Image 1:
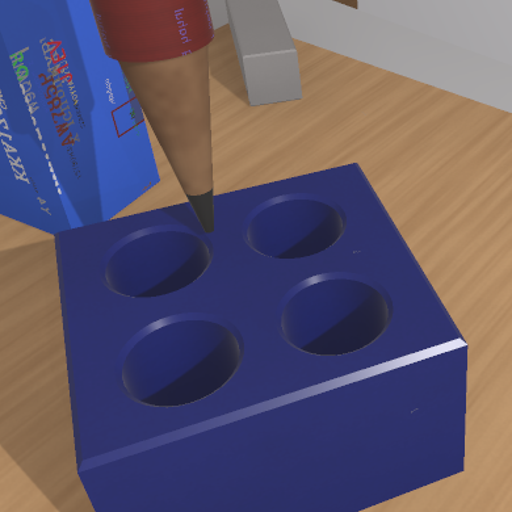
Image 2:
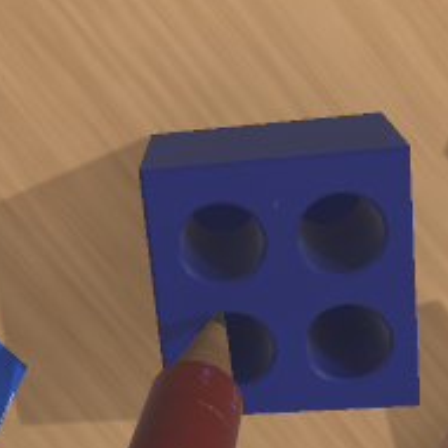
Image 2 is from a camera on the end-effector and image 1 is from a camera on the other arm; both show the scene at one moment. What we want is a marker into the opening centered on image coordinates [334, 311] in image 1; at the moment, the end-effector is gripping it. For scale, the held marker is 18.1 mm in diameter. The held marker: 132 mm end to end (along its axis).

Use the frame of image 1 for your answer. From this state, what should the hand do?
Swing the marker's back end 2 degrees to the right and 6 degrees toward the viewer, pivoting on its leading end. Shift the marker 19.9 mm to the right and 26.4 mm toward the viewer. Then slide it straight in.
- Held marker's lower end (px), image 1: [209, 230]
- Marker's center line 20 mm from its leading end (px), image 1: [186, 140]
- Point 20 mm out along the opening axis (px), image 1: [325, 225]
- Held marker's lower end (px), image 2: [219, 314]
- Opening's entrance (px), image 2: [341, 235]
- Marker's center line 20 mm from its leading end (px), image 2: [208, 355]
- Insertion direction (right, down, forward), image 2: [0.12, -0.28, 0.95]
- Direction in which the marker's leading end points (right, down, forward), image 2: [0.22, -0.30, 0.93]
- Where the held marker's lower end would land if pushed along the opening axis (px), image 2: [219, 310]
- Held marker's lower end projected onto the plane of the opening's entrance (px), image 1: [211, 239]

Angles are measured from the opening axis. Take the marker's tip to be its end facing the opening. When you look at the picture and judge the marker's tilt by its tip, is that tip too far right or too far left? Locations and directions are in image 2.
The tip is too far right.

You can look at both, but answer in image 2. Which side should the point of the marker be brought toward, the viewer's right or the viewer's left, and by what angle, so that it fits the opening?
The viewer's left, 7°
